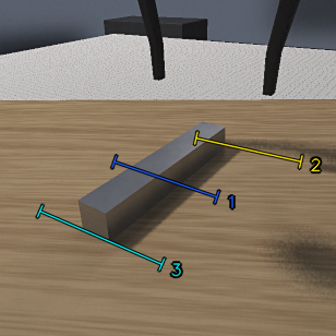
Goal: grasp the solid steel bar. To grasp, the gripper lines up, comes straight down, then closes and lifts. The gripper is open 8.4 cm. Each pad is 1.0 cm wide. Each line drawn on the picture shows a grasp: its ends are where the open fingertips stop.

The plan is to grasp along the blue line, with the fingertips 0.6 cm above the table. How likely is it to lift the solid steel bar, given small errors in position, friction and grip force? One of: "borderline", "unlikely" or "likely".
likely
